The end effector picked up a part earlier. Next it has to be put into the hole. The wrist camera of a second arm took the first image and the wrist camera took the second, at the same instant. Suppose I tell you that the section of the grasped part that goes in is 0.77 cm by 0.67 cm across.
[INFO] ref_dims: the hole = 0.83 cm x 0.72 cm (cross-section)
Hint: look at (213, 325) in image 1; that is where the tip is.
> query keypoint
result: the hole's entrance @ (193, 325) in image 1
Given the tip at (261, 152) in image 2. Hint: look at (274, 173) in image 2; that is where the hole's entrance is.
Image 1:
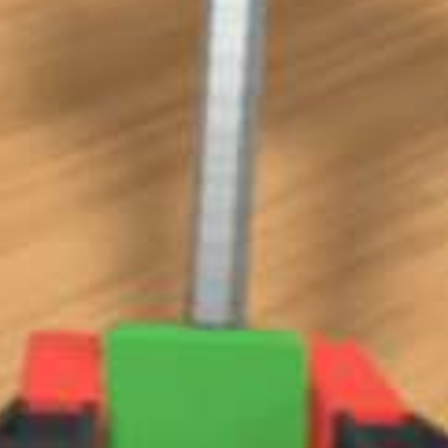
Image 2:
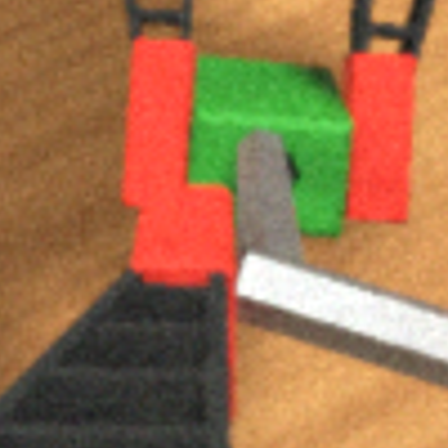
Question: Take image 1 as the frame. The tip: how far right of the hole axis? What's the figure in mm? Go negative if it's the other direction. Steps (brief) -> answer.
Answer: Tip at (213, 325), hole at (193, 325)
Gap along the axis ≈ 0.3 mm
Pushed straight in, it lands at (213, 328)
Its miss has a component of 20.1 px right
Scale that way ≈ 8.16 px/mm
Offset = 20.1 / 8.16 = 2.5 mm
So: +2.5
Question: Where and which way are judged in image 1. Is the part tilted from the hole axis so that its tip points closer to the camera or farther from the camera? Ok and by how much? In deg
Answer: Farther, 3 deg
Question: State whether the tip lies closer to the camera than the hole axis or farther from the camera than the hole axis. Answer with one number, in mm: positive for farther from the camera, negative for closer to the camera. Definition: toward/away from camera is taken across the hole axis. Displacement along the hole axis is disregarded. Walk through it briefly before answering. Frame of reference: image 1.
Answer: Image 1: tip at (213, 325), hole at (193, 325)
Image 2: tip at (261, 152), hole at (274, 173)
Let g be the gap along the axis, d the offset away from image 1's camera, and s the offset to the right in image 1
s ≈ 2.5 mm
In image 1 it looks 0.2 mm out along the axis: 1.0 g + 0.04 d = 0.2
In image 2 it looks -3.4 mm out along the axis: 0.27 g + 0.91 d - 0.31 s = -3.4
Solving: g = 0.3 mm, d = -3.0 mm
So: -3.0
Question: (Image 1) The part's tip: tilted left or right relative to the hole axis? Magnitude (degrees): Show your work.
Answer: Tip at (213, 325)
30 mm back along its center line: (229, 81)
If it were straight, that would be at (222, 83)
The difference has a component of 6.4 px right
At about 8.23 px/mm, that's 6.4 / 8.23 = 0.8 mm
Its tail end leans asin(0.8 / 30) = 2° that way, so its tip points left
So: Left, 2 deg
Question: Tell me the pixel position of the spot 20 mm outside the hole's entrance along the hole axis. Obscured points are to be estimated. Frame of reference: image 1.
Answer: (199, 167)
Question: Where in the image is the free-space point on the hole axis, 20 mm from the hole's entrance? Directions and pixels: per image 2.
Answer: (280, 213)
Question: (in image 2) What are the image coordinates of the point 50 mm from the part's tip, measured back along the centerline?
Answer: (269, 239)
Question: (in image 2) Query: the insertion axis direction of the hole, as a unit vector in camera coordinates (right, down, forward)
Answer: [0.02, -0.15, 0.99]
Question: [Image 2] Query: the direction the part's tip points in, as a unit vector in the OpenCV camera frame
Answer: [0.04, -0.09, 1.00]
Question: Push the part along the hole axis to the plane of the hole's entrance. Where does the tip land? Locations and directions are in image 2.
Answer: (261, 151)
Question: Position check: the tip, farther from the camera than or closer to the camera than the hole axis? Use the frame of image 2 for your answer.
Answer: Closer
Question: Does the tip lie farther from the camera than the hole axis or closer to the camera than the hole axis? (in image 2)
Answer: Closer
